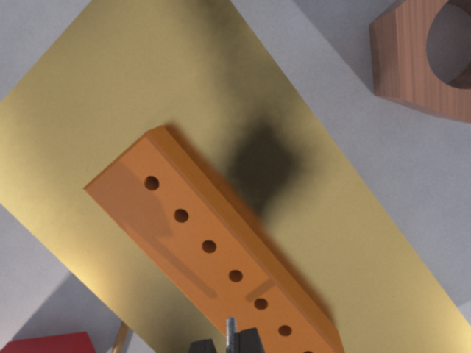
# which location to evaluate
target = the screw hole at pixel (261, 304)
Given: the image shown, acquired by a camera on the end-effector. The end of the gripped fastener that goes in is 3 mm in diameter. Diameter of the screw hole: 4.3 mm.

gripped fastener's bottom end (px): (231, 320)
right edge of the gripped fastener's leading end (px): (236, 320)
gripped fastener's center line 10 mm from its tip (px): (231, 348)
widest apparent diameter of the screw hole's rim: 15 px
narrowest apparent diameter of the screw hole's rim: 12 px
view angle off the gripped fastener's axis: 41 degrees
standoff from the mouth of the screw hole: 4 mm
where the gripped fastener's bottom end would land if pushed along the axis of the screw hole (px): (232, 311)
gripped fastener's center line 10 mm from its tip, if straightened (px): (227, 349)
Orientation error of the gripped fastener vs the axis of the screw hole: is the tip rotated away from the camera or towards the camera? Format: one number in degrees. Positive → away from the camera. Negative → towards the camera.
2
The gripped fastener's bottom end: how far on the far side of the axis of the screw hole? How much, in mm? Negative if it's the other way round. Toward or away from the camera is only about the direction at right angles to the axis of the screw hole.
4
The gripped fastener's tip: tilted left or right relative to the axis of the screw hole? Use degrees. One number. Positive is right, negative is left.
-6
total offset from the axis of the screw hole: 9 mm
